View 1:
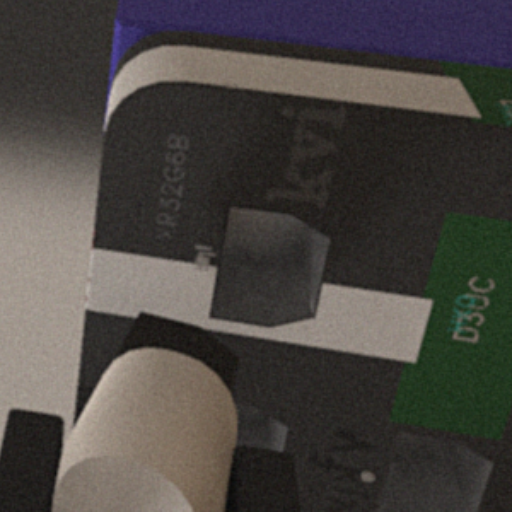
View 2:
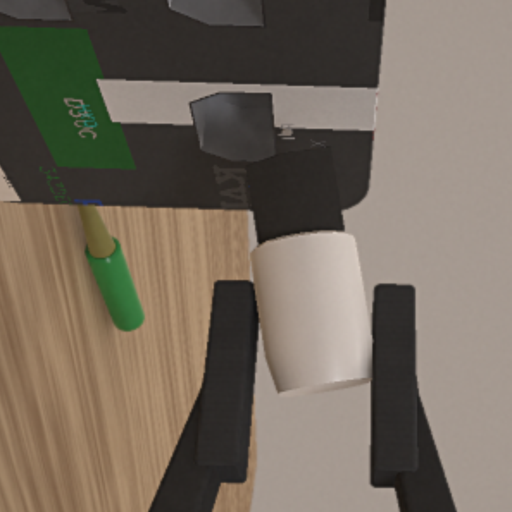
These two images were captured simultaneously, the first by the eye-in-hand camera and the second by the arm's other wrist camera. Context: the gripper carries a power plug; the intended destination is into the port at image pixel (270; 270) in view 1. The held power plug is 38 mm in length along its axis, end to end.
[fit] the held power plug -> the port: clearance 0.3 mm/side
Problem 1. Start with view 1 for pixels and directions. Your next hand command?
Swing the power plug's back end 8.3 deg to the right and 18.2 deg further from the camera, pivoting on its tip. Shift the power plug 14 mm to the right and 8 mm nearer to the camera. Then slide it straight in.

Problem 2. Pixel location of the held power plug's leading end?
(181, 389)

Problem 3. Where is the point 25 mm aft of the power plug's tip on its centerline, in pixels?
(145, 487)

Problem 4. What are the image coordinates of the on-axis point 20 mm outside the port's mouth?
(283, 365)

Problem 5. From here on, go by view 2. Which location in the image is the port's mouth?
(234, 129)

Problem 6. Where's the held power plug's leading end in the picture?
(289, 172)

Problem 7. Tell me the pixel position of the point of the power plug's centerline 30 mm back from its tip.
(317, 341)

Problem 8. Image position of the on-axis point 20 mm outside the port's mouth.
(225, 215)

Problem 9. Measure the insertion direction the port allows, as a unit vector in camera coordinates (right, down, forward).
[0.03, -0.89, 0.45]

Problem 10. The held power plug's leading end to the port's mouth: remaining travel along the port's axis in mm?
17 mm

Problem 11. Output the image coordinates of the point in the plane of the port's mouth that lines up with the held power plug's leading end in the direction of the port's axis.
(295, 96)

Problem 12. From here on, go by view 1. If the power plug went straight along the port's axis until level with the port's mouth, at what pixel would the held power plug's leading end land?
(182, 309)
